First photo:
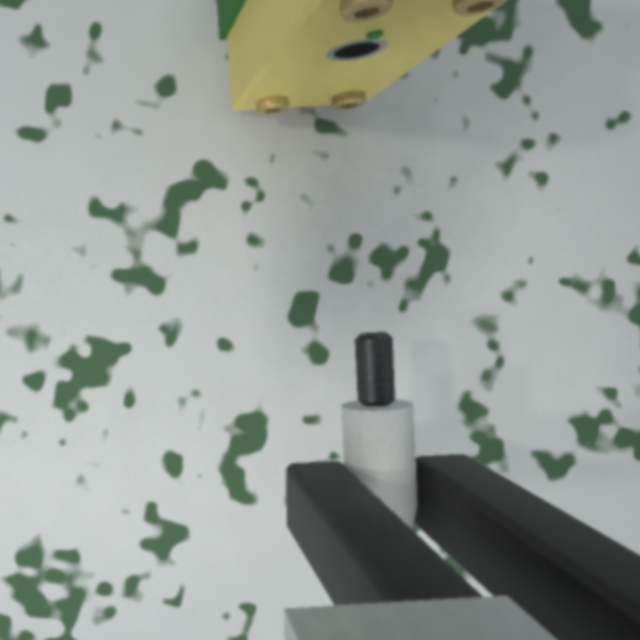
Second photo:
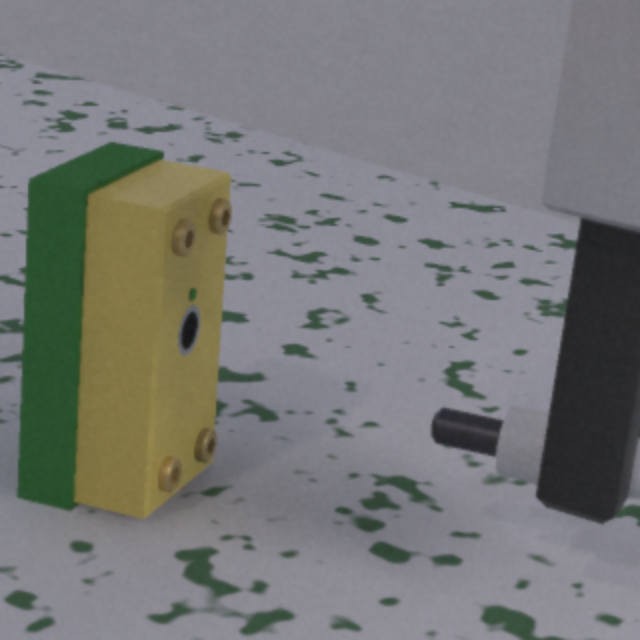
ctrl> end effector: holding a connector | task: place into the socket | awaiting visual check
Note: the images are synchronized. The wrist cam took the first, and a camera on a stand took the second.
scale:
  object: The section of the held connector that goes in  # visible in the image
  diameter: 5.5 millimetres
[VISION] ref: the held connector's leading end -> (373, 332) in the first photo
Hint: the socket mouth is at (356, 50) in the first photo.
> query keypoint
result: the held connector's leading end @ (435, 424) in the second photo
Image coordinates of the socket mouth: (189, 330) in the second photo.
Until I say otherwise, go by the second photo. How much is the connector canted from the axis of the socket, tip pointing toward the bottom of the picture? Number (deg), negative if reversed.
0

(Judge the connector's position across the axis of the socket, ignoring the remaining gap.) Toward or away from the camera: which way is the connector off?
Away from the camera

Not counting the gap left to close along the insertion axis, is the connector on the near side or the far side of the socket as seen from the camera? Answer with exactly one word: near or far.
far

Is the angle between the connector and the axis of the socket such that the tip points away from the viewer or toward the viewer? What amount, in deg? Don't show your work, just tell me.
0 deg

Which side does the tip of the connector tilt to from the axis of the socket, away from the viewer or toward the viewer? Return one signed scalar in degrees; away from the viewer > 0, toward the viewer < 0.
0
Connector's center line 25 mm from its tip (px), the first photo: (380, 493)
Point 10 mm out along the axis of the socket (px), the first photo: (360, 127)
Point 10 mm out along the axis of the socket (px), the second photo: (250, 343)
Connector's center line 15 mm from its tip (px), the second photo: (533, 446)
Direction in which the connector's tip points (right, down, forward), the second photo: [-0.92, -0.17, 0.36]
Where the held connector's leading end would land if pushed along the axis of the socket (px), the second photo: (197, 371)
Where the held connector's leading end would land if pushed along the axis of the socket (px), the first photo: (361, 69)

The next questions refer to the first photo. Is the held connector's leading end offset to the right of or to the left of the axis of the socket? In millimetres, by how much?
Right, 1 mm
